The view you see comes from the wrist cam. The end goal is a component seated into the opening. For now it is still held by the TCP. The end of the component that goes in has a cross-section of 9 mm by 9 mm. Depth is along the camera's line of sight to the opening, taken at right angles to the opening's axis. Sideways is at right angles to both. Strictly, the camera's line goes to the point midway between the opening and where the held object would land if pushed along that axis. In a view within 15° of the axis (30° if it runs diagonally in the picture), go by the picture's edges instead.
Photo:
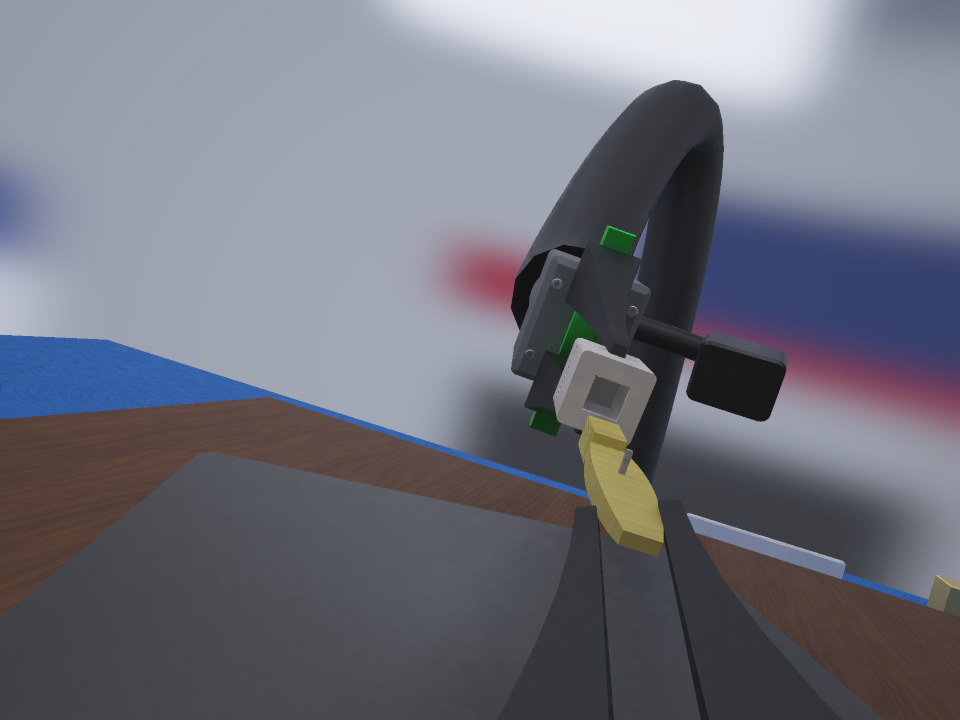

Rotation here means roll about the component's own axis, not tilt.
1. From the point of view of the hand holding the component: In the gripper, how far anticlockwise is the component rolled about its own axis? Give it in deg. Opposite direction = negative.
-26
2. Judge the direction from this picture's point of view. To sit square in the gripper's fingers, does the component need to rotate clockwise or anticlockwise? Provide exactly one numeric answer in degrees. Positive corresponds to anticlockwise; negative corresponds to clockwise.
26
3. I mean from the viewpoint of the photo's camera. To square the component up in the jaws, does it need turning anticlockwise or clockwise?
anticlockwise
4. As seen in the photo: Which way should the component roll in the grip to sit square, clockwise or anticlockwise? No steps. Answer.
anticlockwise
